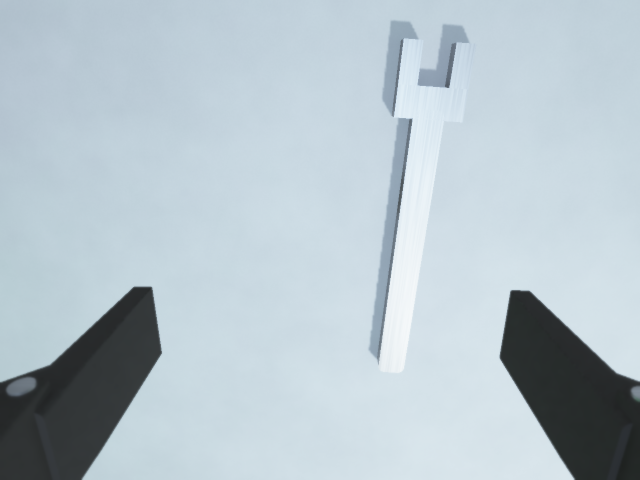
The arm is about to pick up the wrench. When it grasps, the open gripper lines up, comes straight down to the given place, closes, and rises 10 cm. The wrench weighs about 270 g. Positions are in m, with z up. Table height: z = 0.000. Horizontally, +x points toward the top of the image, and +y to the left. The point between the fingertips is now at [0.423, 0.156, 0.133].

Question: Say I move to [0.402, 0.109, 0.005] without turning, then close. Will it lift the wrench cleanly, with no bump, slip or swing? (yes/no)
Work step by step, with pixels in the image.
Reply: Open fingertips: [323, 239] and [499, 241]
Their height above the table: 0.005 m
Way in: clear.
The fingers overlap it by 0.004 m from their tips.
Width at the pads: 0.017 m
Once gripped, the pads press on it head-on.
Weight: about 270 g
Center of mass: [412, 211], 0.017 m horizontally from the middle of where it's gripped
The pads can hold that.
Answer: yes
